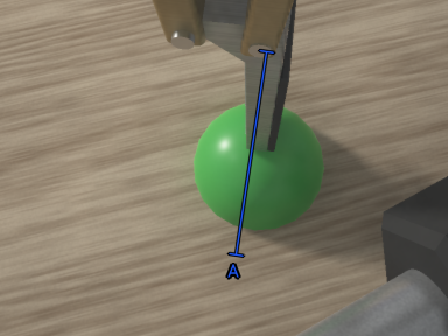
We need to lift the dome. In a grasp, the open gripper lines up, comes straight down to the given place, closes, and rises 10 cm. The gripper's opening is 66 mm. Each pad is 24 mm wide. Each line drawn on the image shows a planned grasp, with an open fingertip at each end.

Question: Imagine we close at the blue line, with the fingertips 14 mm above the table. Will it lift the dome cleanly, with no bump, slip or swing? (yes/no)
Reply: no
